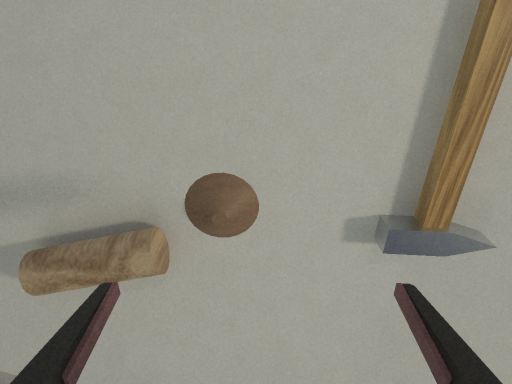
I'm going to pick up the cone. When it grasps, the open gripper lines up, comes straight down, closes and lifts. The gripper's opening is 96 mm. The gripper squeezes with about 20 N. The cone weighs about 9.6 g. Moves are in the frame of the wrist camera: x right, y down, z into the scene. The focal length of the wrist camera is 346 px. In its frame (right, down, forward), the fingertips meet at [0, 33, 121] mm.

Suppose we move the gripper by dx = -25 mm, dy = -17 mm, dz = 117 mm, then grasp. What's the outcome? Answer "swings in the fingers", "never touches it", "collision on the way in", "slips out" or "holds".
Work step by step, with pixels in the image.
Open fingertips: [150, 216] and [289, 216]
Their height above the table: 13 mm
Way in: clear.
The fingers overlap it by 4 mm from their tips.
They meet a corner or a slope.
That's too steep for friction to hold.
Answer: slips out
